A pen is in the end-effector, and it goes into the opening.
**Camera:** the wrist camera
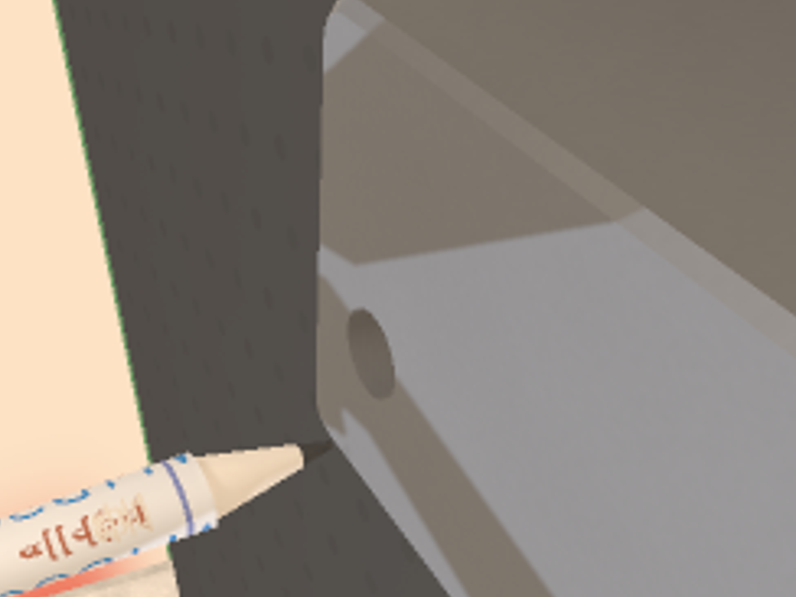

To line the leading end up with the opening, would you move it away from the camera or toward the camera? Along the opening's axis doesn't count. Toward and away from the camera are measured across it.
toward
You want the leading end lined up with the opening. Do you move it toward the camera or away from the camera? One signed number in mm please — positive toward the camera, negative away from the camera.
11.9
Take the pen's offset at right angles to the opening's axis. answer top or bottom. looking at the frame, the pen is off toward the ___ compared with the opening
bottom
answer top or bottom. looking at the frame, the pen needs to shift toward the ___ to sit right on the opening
top
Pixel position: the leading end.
(331, 444)
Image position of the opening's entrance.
(370, 354)
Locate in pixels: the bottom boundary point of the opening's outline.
(385, 400)
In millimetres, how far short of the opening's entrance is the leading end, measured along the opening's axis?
1.6 mm
